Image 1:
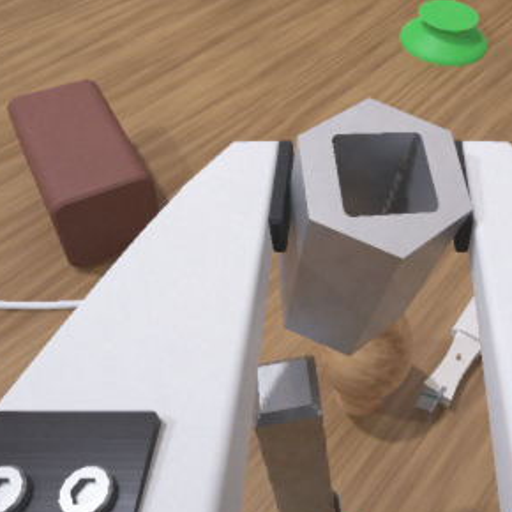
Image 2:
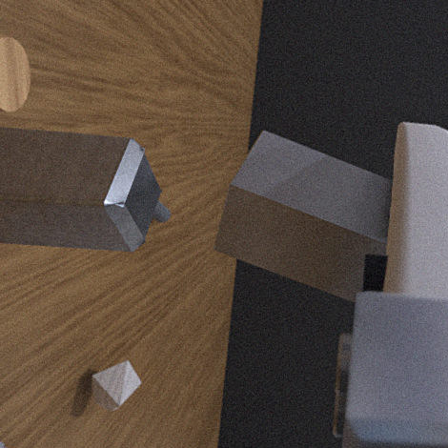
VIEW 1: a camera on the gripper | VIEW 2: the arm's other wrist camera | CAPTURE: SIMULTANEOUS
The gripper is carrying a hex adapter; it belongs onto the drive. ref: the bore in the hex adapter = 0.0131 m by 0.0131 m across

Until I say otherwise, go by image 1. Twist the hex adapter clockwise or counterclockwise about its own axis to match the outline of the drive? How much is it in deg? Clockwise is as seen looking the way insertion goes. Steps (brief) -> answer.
Across its leading end, its midline runs from (280, 295) to (395, 284)
Matched to the drive, that would run from (280, 295) to (395, 284)
So it's rolled about 0°
Final answer: 0°

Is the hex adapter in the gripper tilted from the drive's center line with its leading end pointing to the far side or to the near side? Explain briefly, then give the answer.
Leading end at (339, 289)
30 mm back along its center line: (368, 213)
If it were straight, that would be at (332, 176)
The difference has a component of 35.1 px to the near side
At about 4.74 px/mm, that's 35.1 / 4.74 = 7.4 mm
Its rear end leans asin(7.4 / 30) = 14° that way, so its leading end points to the far side
Final answer: Far side

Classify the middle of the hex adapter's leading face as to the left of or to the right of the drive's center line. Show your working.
Leading end at (339, 289), drive at (284, 385)
Gap along the axis ≈ 11.1 mm
Pushed straight on, it lands at (341, 322)
Its miss has a component of 64.6 px right
Scale that way ≈ 5.21 px/mm
Offset = 64.6 / 5.21 = 12.4 mm
Final answer: Right

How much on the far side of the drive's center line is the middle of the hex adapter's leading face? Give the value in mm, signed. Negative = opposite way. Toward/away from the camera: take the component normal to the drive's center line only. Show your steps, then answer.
Image 1: leading end at (339, 289), drive at (284, 385)
Image 2: leading end at (245, 193), drive at (144, 197)
Let g be the gap along the axis, d the offset away from image 1's camera, and s the offset to the right in image 1
s ≈ 12.4 mm
In image 1 it looks 14.3 mm out along the axis: 0.48 g + 0.87 d - 0.09 s = 14.3
In image 2 it looks 16.5 mm out along the axis: 0.93 g + 0.22 d + 0.3 s = 16.5
Solving: g = 11.0 mm, d = 11.7 mm
Final answer: 11.7

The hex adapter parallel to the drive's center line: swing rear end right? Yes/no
No
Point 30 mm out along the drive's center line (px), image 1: (265, 290)
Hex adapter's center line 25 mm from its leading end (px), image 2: (372, 242)
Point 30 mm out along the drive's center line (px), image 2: (346, 212)
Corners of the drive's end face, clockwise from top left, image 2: (144, 146), (163, 190), (144, 245), (121, 204)
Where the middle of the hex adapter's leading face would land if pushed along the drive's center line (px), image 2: (183, 188)
